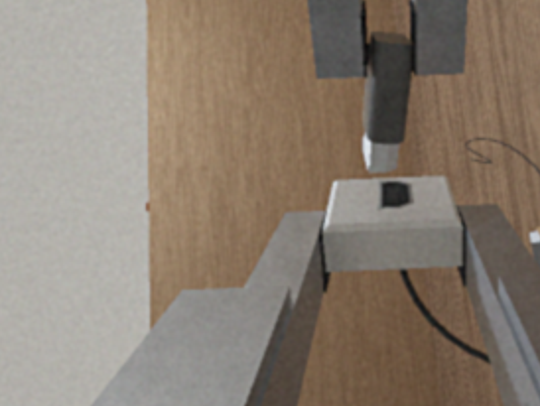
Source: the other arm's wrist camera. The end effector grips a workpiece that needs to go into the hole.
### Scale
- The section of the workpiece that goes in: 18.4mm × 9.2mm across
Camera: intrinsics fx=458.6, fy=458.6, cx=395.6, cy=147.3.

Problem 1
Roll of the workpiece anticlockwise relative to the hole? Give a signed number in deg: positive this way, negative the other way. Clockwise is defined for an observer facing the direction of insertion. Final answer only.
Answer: +7

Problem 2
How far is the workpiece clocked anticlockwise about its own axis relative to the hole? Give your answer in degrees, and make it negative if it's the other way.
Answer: +7

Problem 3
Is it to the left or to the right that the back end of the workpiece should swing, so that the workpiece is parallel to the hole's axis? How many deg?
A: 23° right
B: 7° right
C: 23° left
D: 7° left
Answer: D

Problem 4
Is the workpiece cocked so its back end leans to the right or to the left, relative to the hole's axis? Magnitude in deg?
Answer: Right, 7°
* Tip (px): (379, 160)
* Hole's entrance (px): (395, 193)
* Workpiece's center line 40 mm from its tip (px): (391, 37)
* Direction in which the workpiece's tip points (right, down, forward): [-0.10, 0.92, 0.37]
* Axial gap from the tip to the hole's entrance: 12 mm
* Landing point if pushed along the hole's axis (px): (381, 194)
